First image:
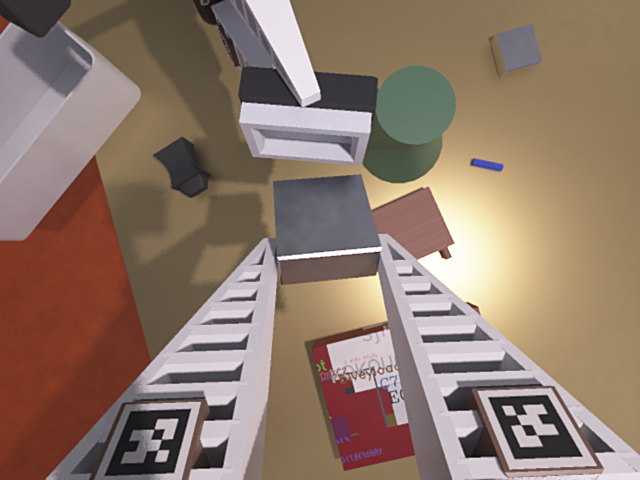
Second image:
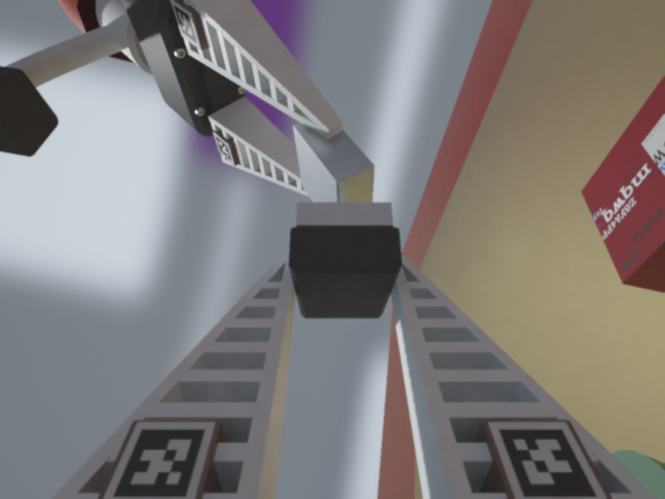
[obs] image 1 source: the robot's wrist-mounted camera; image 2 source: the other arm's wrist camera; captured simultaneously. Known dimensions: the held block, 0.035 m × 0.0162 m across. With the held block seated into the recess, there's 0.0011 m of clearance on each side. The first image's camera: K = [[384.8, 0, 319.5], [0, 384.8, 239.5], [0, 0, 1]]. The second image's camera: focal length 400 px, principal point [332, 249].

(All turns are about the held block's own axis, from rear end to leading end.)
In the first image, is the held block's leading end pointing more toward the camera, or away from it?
Away

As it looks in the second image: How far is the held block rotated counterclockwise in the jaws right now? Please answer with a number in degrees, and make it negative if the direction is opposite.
0.6

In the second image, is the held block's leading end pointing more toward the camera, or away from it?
Toward
